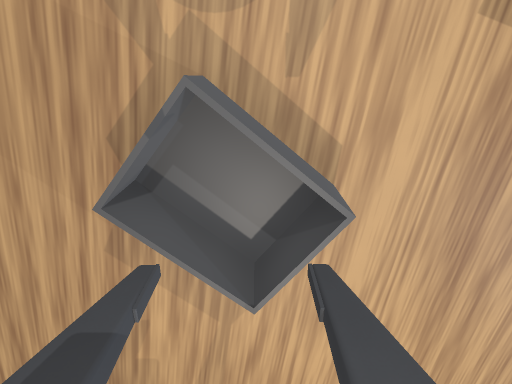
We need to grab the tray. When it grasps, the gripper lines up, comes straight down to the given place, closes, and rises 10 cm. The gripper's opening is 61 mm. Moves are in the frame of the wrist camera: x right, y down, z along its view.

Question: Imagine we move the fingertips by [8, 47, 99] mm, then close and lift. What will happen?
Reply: It slips out as the fingers close.

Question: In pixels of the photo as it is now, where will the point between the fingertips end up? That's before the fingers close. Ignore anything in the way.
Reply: [254, 298]
